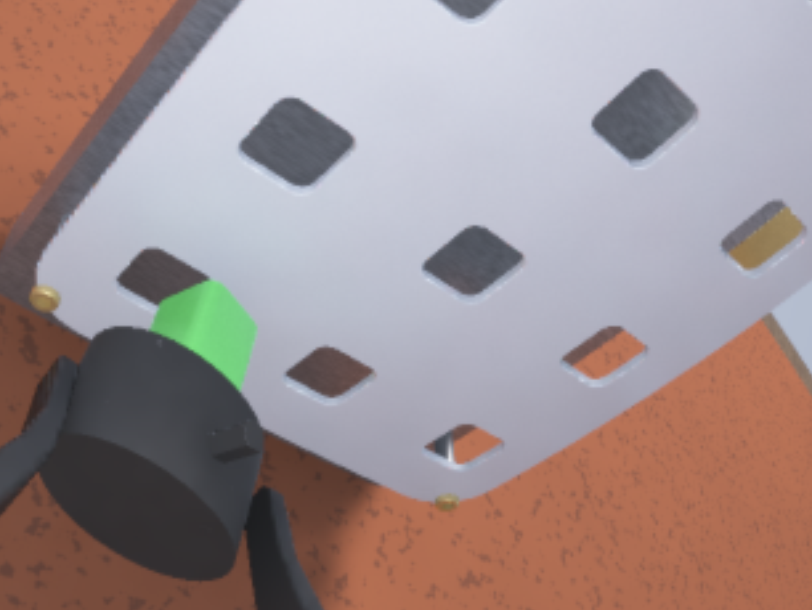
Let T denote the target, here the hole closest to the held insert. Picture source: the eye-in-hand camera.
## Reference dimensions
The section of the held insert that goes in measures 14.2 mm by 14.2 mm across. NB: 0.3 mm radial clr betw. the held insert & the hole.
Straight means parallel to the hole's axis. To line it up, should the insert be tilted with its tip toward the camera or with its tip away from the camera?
Tilt it 4° with its tip toward the camera.
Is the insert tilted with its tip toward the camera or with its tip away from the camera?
It's tilted 4° with its tip away from the camera.
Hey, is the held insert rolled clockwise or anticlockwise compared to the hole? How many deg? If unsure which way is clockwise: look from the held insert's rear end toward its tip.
18 degrees clockwise
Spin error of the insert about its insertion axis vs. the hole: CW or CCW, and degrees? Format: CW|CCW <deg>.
CW 18
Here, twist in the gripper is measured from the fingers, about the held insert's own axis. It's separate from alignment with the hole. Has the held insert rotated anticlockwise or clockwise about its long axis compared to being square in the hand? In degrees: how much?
18 degrees clockwise
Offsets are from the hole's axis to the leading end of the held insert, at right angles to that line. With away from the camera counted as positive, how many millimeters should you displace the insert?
2.7 mm
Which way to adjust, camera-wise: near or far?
Far.
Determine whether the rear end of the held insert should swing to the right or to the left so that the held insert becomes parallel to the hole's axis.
right
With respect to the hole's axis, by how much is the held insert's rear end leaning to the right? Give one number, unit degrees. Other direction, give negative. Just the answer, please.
-7
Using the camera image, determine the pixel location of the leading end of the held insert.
[209, 316]
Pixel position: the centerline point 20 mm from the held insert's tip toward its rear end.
[180, 397]
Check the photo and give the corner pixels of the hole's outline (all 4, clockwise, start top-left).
[149, 243], [217, 282], [174, 324], [108, 287]
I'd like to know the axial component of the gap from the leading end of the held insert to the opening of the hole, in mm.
7.8
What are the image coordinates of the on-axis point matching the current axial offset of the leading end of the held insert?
[155, 316]
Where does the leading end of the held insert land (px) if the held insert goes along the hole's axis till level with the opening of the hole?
[214, 285]
